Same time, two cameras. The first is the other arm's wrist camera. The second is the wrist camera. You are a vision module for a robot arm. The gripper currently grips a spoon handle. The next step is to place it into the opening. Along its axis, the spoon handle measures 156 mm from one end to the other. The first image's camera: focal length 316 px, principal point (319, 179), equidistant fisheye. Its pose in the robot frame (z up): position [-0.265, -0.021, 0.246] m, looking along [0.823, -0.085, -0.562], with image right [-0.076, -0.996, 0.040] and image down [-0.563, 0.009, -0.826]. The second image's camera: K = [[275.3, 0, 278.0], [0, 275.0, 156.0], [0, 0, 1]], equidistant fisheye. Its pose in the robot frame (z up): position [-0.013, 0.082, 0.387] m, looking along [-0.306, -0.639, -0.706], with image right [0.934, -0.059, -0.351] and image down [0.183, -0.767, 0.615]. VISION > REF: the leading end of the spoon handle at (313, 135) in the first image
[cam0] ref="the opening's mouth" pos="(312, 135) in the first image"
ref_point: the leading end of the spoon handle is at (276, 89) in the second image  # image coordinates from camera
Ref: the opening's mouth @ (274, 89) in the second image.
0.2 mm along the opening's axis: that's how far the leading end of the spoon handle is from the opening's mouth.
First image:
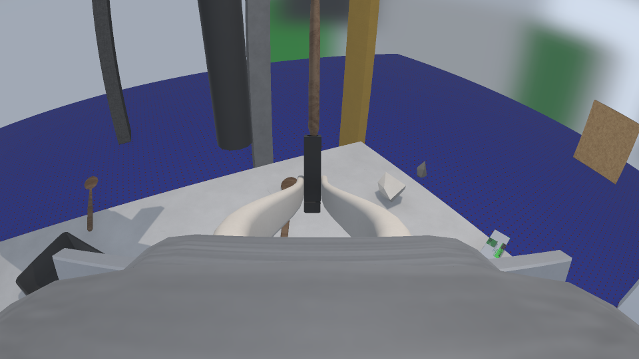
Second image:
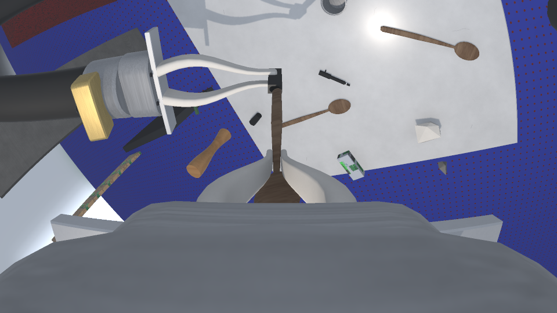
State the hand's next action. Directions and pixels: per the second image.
Roll the spoon handle 19° clockwise, as seen from its back end. Shift the spoon handle 1.8 mm left. Then slide it straight in.

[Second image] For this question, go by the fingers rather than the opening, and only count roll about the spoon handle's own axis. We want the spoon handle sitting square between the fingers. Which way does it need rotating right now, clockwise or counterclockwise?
It needs rotating clockwise, by 19°.

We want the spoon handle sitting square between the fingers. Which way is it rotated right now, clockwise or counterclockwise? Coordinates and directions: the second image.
Right now it's rotated counterclockwise, by 19°.
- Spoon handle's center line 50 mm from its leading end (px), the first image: (314, 47)
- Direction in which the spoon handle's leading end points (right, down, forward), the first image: [-0.01, 0.97, 0.23]
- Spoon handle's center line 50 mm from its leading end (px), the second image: (276, 117)
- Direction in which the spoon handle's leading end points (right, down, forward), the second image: [0.00, -0.64, 0.77]
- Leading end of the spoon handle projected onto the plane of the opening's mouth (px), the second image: (276, 89)
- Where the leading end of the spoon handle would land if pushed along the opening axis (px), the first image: (313, 135)
